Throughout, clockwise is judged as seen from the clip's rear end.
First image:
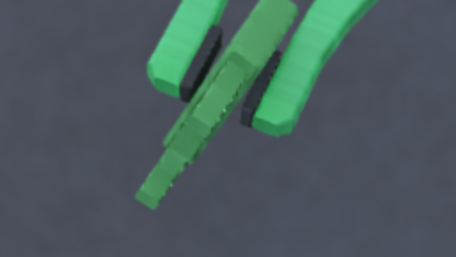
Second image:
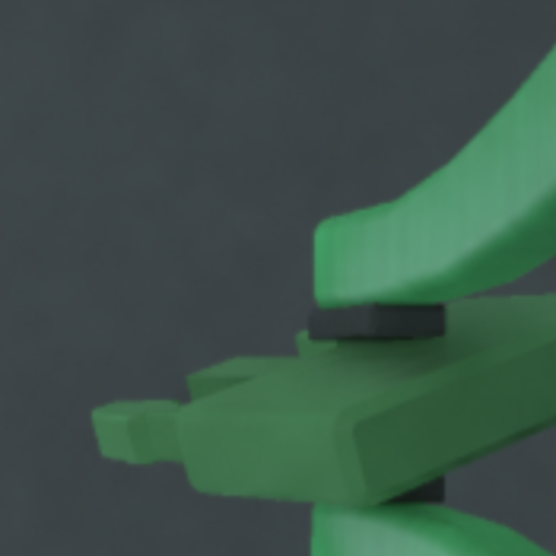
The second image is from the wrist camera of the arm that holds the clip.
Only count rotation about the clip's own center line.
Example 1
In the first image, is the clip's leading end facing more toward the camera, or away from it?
Toward

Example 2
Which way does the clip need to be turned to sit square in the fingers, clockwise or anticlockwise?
Clockwise
